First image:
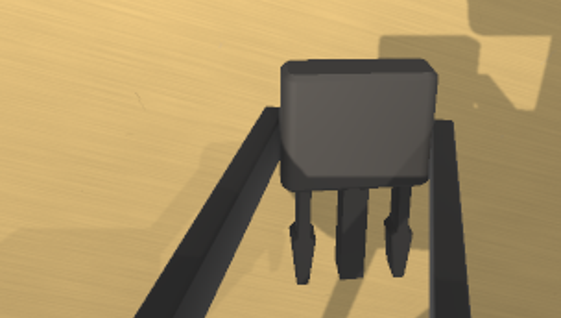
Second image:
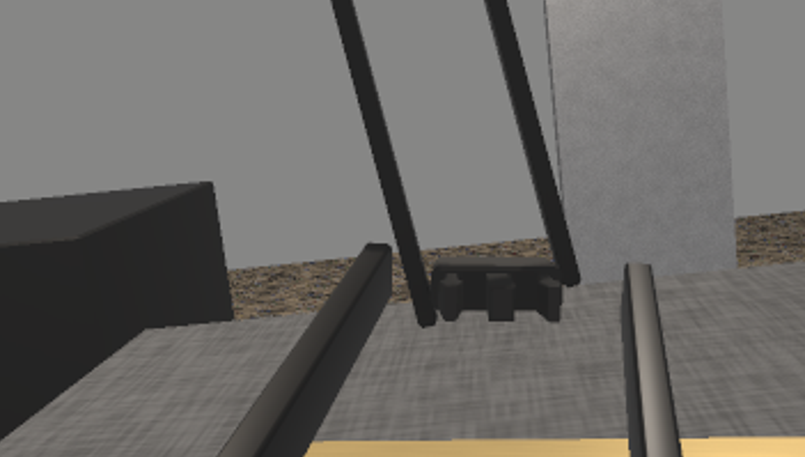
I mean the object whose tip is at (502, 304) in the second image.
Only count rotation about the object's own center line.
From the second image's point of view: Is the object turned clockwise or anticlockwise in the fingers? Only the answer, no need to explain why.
Clockwise

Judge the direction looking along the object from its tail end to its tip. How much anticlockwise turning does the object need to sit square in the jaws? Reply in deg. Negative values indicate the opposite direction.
-16.1
